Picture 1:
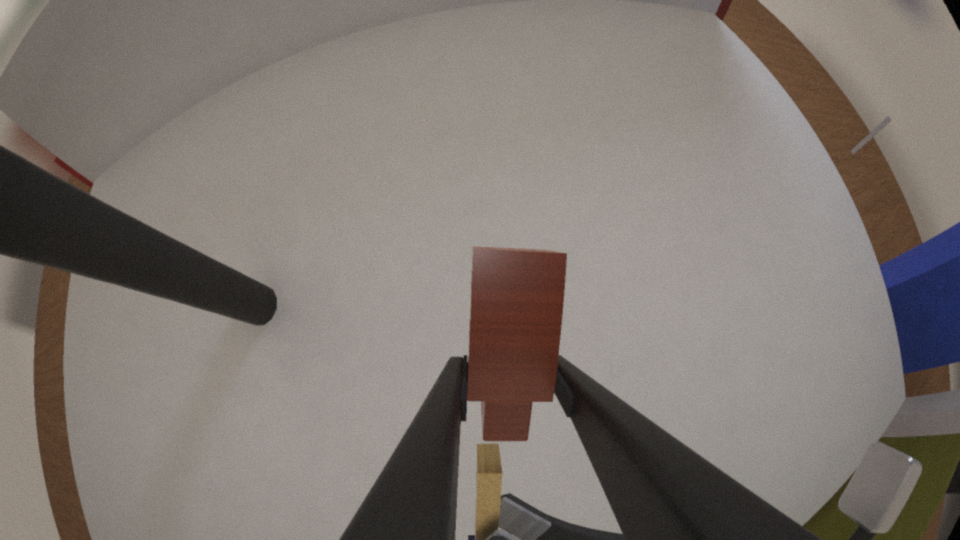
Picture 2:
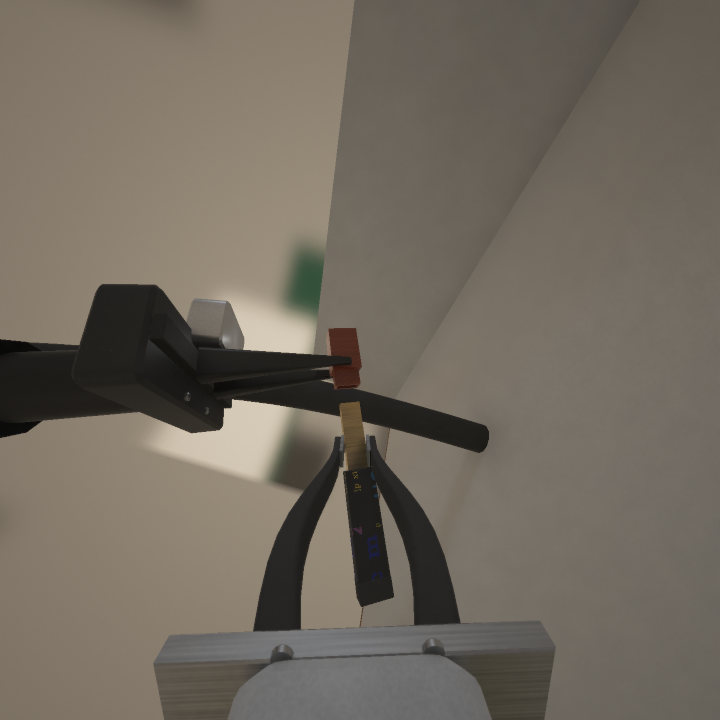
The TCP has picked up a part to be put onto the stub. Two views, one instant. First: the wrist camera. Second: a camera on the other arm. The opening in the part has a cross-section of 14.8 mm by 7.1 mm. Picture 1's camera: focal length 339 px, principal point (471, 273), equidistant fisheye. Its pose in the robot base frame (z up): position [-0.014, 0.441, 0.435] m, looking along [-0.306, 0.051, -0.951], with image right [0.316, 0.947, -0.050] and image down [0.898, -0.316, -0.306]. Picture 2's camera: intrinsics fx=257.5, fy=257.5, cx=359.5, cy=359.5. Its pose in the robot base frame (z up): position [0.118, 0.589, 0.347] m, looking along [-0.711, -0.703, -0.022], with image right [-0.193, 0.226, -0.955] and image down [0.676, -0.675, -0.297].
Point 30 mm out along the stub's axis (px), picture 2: (344, 365)
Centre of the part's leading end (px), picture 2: (347, 386)
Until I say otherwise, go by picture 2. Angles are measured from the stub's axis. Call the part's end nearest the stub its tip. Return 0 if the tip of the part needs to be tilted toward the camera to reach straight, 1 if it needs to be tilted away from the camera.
0
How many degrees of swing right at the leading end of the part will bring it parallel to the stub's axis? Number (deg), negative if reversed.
0
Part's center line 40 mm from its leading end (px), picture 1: (513, 266)
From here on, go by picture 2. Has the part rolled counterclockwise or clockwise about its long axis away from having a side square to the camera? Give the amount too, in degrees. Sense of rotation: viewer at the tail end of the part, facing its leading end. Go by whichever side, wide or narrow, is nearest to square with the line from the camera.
Counterclockwise, 11°
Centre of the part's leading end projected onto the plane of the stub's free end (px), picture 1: (500, 458)
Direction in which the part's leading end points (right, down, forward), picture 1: [-0.04, 0.99, 0.10]
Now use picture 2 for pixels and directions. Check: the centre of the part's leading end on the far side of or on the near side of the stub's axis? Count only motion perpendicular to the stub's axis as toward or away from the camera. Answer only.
Near side
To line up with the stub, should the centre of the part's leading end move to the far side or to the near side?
Far side
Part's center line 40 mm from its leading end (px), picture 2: (341, 338)
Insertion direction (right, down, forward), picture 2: [0.15, 0.91, -0.38]
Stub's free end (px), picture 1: (488, 457)
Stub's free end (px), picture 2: (349, 403)
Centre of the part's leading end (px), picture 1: (502, 422)
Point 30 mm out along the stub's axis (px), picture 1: (491, 357)
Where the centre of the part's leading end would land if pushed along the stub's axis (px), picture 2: (349, 402)
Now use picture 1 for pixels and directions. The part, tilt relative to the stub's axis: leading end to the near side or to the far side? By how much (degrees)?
0°
